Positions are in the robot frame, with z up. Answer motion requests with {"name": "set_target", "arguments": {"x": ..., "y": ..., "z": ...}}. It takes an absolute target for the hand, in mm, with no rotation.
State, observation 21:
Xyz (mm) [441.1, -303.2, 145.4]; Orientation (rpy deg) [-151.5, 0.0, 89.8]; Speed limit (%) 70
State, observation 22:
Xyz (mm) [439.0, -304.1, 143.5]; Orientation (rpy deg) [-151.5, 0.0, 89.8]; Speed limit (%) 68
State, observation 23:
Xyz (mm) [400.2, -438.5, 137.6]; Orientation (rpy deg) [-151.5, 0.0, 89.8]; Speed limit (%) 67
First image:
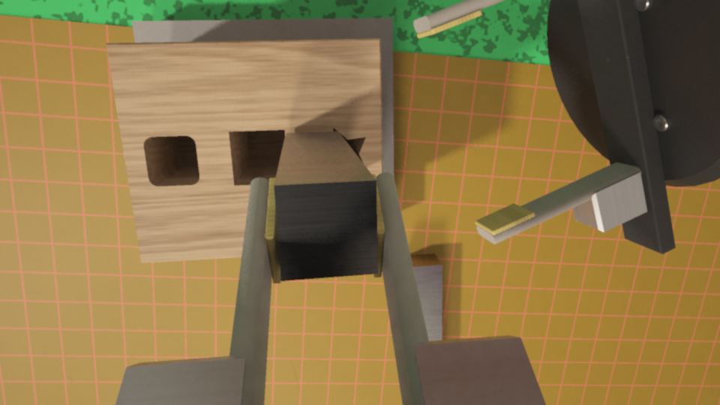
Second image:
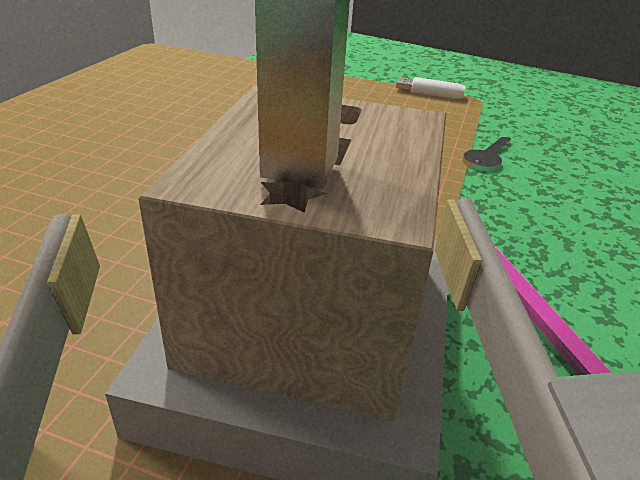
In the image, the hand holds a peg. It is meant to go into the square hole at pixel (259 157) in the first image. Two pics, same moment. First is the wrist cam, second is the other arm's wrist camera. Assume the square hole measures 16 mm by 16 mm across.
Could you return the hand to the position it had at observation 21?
{"name": "set_target", "arguments": {"x": 441.1, "y": -303.2, "z": 145.4}}
